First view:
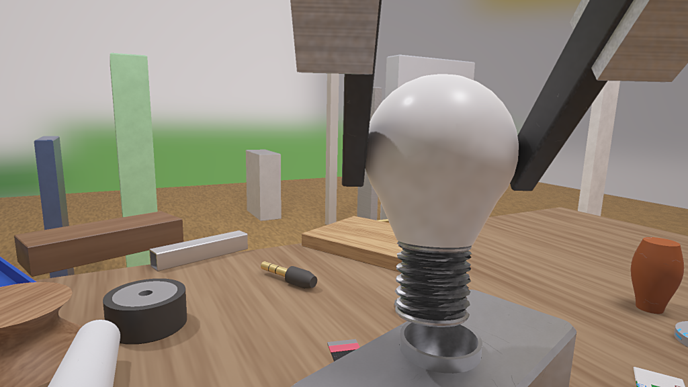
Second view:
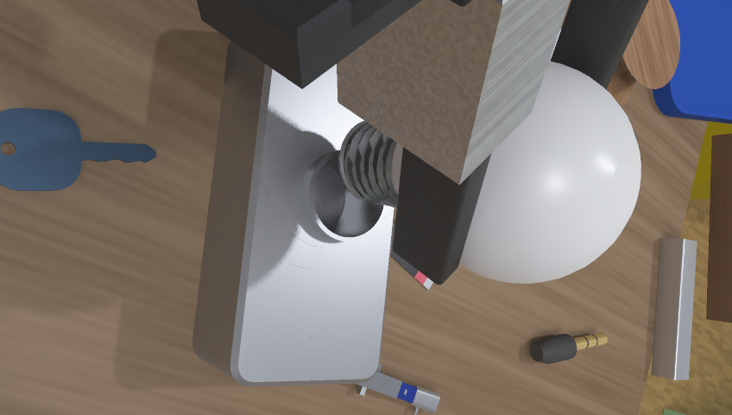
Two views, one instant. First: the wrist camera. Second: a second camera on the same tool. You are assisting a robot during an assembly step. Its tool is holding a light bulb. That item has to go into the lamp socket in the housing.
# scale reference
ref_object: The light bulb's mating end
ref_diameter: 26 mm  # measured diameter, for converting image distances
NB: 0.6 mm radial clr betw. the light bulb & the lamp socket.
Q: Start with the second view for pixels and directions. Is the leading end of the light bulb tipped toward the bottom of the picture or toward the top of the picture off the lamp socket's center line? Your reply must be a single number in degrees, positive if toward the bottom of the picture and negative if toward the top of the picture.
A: -7
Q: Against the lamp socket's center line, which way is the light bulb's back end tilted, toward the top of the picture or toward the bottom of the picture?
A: Down
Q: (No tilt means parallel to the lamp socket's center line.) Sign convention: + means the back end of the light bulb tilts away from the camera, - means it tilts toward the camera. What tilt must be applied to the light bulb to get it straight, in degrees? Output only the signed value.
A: -4
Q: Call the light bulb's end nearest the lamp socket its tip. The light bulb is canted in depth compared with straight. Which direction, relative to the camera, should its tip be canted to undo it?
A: Away from the camera
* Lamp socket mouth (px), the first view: [440, 336]
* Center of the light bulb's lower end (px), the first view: [430, 314]
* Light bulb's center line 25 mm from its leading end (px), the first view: [434, 243]
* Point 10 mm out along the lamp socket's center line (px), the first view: [442, 311]
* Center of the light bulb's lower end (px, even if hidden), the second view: [371, 160]
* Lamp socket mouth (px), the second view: [350, 195]
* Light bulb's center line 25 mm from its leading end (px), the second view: [426, 165]
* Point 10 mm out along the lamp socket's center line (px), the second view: [366, 194]
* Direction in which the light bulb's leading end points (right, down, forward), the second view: [-0.60, -0.11, 0.79]
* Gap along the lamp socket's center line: 12.9 mm
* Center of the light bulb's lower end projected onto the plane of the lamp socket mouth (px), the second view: [349, 163]
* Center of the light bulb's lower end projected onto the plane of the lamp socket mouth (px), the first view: [428, 348]
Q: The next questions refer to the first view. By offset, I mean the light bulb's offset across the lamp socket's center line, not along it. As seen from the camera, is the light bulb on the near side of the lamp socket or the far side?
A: near
